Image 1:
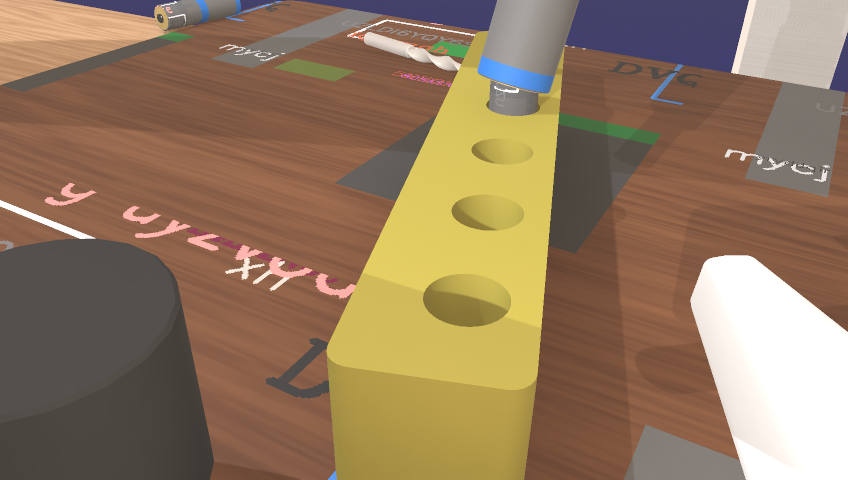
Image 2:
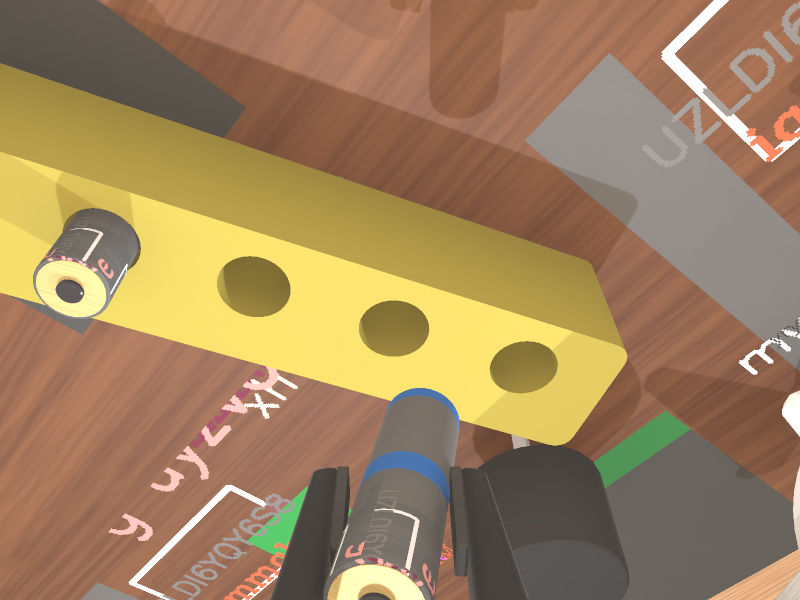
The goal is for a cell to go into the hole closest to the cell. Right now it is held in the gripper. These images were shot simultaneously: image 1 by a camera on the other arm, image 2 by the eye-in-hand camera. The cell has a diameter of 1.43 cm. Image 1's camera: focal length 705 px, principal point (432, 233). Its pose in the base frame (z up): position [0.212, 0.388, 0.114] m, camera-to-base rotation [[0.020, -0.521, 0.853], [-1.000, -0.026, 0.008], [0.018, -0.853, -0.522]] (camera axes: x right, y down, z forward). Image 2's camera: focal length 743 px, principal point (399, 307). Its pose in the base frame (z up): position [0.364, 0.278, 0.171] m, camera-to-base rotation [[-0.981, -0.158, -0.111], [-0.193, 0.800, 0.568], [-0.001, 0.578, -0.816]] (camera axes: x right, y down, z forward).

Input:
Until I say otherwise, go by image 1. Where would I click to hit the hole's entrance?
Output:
(487, 211)

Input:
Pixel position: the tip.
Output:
(512, 83)

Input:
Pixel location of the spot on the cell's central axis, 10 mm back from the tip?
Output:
(528, 30)

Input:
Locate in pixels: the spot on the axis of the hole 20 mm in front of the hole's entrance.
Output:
(493, 126)

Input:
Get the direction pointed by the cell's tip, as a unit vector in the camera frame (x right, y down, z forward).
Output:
[-0.26, 0.91, 0.33]

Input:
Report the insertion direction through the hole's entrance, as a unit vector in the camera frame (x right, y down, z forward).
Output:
[-0.02, 0.85, 0.52]

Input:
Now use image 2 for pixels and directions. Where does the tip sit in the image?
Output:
(422, 421)

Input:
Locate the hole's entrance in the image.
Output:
(394, 329)

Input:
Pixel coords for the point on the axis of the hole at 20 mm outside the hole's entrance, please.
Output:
(393, 388)

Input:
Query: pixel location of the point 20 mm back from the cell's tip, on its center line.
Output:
(408, 478)

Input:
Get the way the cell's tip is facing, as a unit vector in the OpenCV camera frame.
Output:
[0.15, -0.33, 0.93]

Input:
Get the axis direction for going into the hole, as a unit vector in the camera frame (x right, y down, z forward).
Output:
[0.00, -0.58, 0.82]

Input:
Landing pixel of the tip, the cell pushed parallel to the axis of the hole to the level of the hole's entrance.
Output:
(418, 323)

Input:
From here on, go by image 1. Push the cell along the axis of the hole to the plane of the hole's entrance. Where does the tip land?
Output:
(501, 224)

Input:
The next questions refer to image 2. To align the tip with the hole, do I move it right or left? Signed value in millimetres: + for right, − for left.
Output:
-5.6

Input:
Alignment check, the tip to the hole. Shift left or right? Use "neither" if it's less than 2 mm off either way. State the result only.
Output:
left

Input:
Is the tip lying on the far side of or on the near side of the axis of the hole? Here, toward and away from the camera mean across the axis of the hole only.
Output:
near side

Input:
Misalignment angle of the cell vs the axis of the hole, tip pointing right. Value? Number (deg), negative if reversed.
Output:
8

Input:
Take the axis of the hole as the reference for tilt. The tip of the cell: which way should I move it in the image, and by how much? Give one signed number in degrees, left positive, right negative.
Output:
8°

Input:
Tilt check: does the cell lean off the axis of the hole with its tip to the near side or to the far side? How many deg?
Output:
16 degrees to the far side

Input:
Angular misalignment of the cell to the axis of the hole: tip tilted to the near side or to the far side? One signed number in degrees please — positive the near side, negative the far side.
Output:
-16
